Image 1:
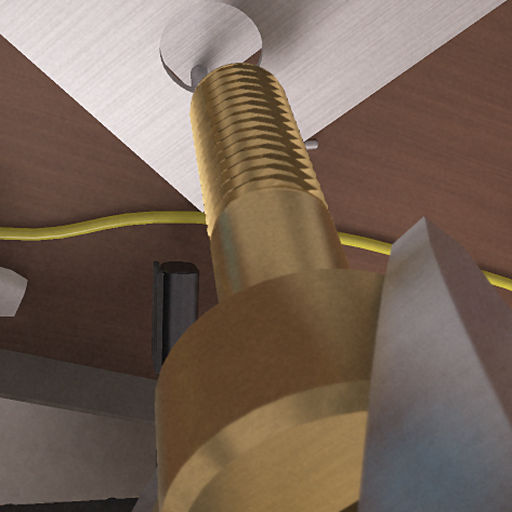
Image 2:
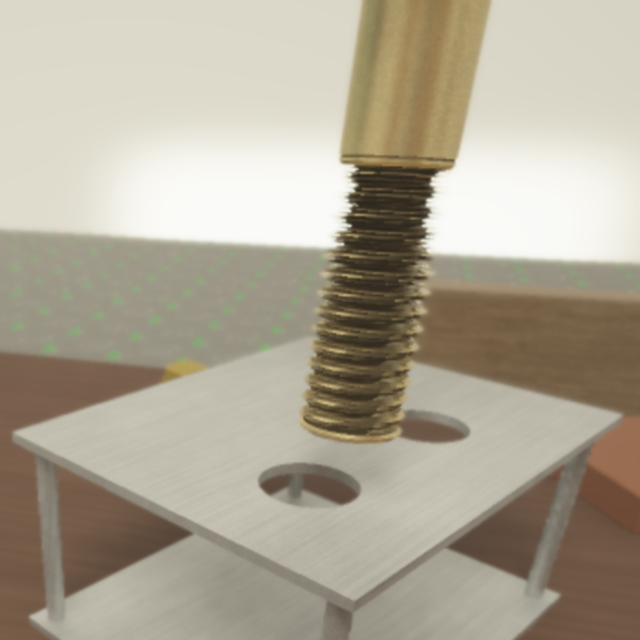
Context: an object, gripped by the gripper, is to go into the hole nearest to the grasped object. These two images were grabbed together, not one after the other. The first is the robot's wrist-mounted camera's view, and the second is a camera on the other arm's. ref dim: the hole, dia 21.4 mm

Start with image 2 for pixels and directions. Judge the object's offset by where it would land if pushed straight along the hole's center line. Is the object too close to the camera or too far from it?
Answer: Too close

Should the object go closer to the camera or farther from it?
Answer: Farther

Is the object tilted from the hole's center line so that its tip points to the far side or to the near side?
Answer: near side

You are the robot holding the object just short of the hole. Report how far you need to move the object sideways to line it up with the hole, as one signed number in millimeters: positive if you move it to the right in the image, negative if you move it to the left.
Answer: -6.1 mm

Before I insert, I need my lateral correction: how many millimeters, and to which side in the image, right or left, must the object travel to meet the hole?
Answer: 6.1 mm, left

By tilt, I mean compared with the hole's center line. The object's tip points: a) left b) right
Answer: a

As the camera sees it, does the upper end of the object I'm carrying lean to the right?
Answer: Yes
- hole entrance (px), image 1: [211, 50]
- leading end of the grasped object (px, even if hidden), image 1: [238, 106]
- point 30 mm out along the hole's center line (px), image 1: [217, 127]
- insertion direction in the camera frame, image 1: [-0.12, -0.66, 0.75]
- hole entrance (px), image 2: [308, 484]
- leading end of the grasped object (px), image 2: [347, 429]
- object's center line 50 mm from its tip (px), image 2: [400, 141]
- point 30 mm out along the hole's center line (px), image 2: [327, 343]
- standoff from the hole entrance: 0.0143 m
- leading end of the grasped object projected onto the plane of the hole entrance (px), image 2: [337, 494]
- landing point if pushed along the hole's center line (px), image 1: [234, 72]
